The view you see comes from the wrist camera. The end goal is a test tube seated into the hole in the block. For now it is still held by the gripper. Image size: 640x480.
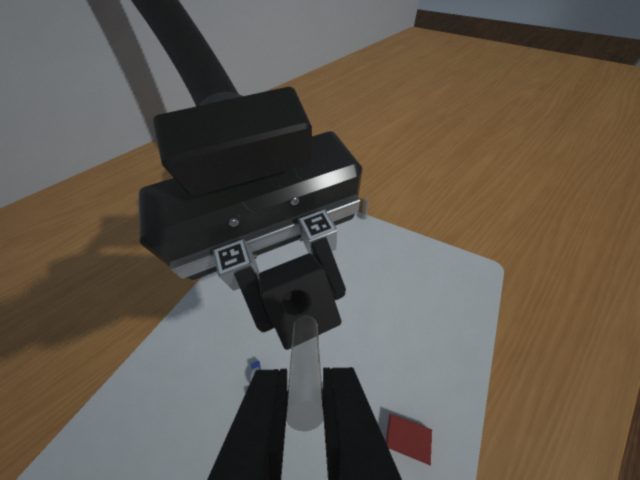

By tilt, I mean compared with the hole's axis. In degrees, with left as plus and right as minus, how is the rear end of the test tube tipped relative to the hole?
+13°

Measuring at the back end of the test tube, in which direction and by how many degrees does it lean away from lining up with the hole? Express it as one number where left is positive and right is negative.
+13°

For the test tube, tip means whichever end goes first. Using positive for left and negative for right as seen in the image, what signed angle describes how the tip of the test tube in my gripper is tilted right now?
-13°

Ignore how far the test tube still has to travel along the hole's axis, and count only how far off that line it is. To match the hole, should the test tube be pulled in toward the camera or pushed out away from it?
Pushed out

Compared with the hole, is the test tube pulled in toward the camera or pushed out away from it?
Pulled in
